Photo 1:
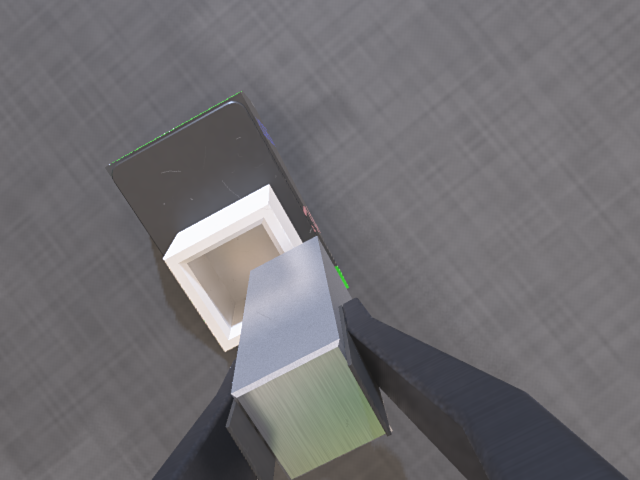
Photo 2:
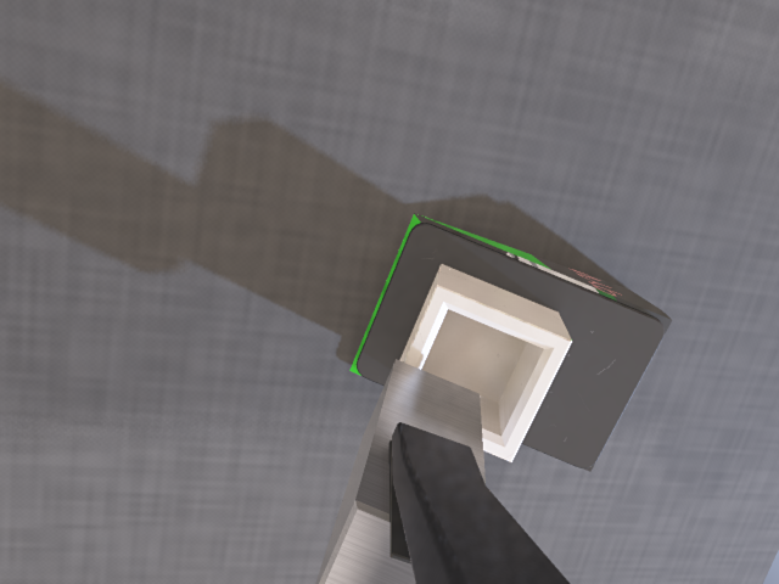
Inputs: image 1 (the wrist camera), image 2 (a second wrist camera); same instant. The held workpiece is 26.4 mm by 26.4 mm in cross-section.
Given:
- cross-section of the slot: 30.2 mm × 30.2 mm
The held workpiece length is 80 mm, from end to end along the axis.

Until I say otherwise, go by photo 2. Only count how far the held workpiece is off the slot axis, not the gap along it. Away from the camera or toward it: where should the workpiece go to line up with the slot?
Toward it
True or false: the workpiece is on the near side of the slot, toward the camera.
False
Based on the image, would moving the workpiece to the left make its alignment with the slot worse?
Yes
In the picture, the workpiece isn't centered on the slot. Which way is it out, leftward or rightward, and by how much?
Leftward, 15.0 mm
